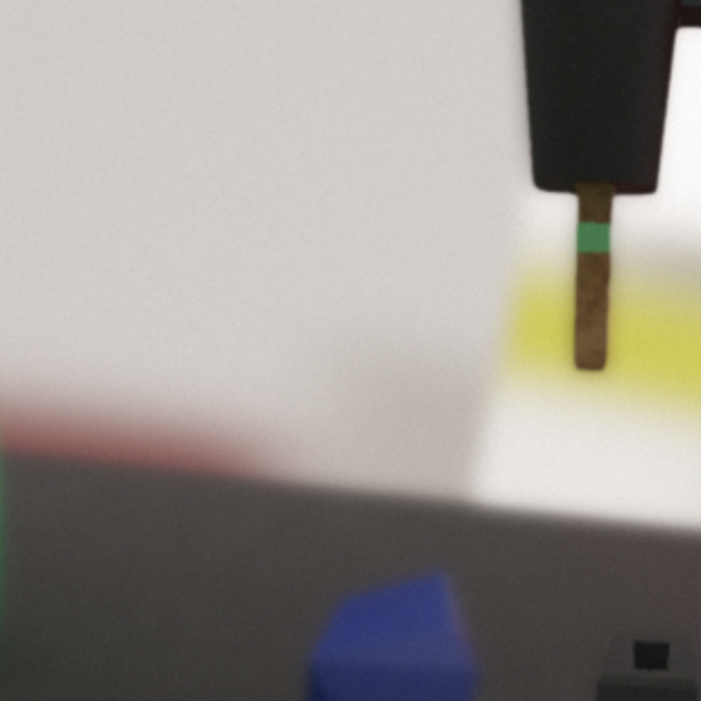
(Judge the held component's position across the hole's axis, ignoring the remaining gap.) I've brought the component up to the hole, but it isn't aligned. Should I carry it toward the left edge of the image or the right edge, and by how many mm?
The right edge, 3.8 mm
